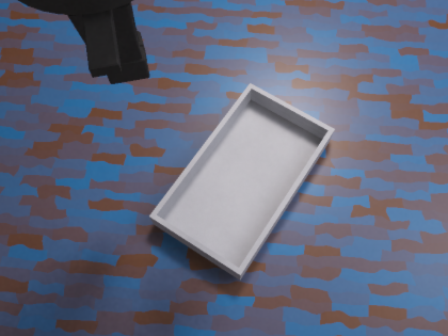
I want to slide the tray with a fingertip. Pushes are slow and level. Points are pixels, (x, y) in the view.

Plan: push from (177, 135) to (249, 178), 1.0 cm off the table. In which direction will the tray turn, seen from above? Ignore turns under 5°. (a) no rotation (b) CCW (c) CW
a
